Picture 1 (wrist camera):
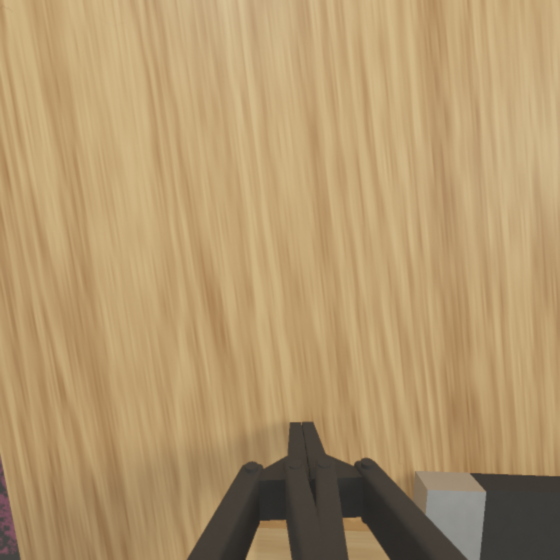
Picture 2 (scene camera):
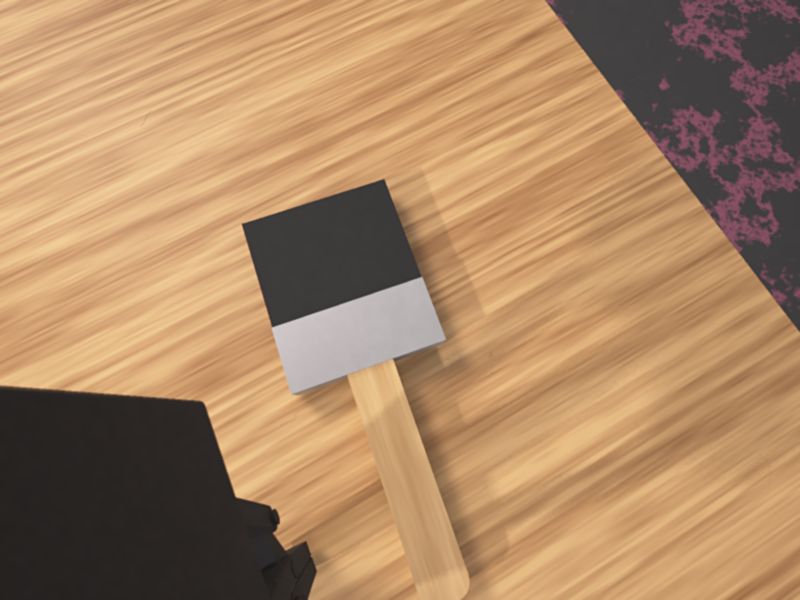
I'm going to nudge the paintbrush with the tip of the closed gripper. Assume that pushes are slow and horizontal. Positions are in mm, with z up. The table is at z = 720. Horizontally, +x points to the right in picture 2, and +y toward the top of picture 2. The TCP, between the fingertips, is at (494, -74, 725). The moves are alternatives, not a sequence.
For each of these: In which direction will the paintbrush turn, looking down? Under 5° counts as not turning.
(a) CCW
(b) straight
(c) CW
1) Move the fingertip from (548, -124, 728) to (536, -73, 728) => b
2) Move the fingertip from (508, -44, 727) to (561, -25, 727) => a
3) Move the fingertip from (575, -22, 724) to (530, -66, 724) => c
